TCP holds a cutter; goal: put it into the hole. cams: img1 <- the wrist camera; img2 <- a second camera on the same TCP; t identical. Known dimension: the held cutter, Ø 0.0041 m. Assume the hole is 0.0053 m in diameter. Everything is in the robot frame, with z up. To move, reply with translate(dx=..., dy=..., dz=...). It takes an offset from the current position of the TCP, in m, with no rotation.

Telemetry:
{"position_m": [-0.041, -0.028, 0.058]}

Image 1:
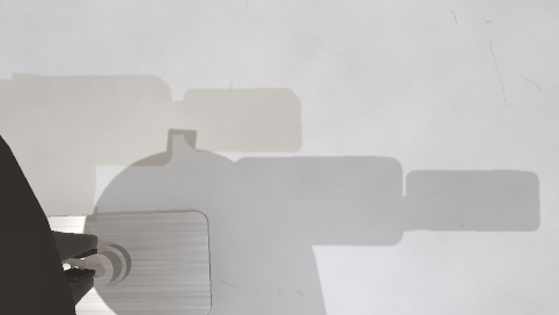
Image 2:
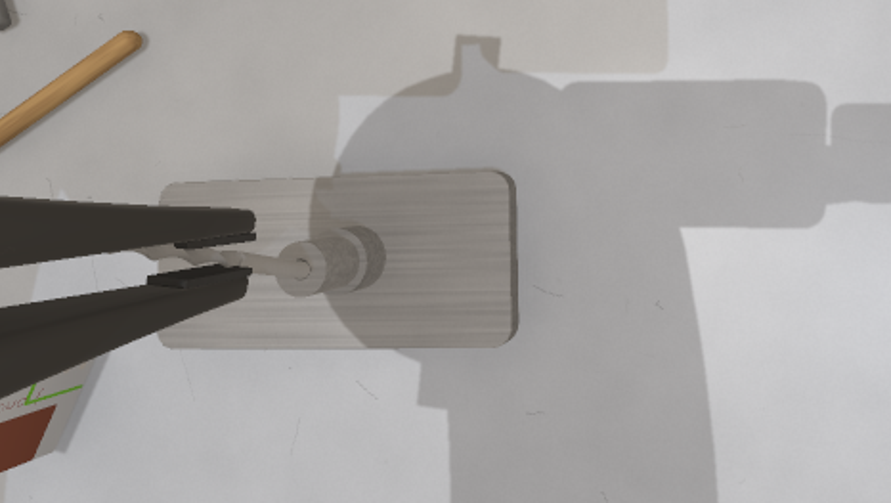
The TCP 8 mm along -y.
translate(dx=0.000, dy=-0.008, dz=0.000)
